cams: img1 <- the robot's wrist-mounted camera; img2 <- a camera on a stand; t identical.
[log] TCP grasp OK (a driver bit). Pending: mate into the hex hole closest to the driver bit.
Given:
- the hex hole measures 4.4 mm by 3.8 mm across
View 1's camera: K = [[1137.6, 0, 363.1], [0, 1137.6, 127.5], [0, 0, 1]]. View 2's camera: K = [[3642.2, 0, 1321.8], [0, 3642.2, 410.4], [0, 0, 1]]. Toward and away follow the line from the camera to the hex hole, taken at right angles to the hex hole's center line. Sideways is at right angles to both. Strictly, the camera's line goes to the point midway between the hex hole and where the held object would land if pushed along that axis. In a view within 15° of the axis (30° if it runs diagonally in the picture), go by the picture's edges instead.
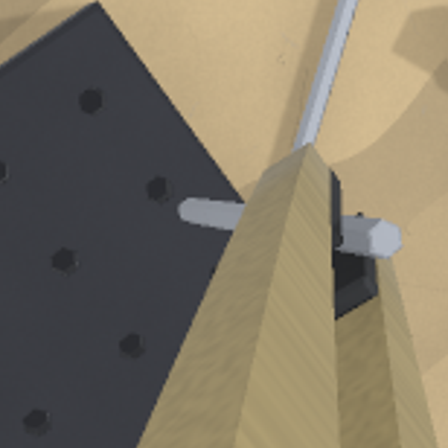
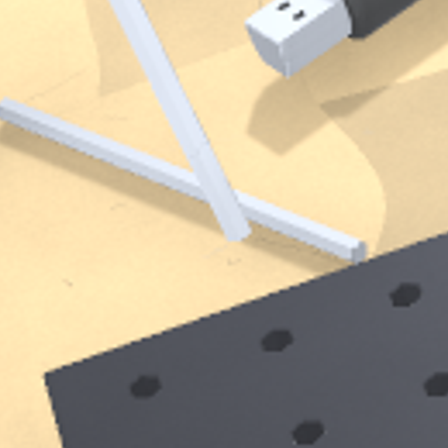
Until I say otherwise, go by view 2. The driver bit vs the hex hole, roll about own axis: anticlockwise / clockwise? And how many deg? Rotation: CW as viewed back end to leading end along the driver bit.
Hard to tell from this view: probably between 15.0° clockwise and 14.0° anticlockwise. A closer look or another angle would help.
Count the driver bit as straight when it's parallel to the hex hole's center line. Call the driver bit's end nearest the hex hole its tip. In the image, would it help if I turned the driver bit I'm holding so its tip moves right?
No
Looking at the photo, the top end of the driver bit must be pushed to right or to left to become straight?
right
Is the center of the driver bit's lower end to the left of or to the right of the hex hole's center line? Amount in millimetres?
Right, 1 mm
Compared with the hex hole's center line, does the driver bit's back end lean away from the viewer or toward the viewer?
Away
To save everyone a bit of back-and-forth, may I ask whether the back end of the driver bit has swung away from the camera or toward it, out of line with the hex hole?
Away
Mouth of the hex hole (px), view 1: (159, 190)
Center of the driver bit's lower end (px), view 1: (189, 210)
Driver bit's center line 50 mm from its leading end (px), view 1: (316, 229)
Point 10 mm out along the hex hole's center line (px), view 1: (172, 197)
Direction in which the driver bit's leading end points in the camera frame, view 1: [-0.40, 0.03, 0.92]
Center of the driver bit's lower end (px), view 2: (239, 233)
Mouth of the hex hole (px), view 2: (276, 340)
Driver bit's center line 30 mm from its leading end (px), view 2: (148, 49)
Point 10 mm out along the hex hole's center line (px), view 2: (253, 286)
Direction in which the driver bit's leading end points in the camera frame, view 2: [0.15, 0.70, 0.70]
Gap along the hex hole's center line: 19 mm
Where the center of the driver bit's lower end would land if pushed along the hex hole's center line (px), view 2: (283, 337)
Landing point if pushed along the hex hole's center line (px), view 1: (162, 195)
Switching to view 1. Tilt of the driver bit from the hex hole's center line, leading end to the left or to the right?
Left
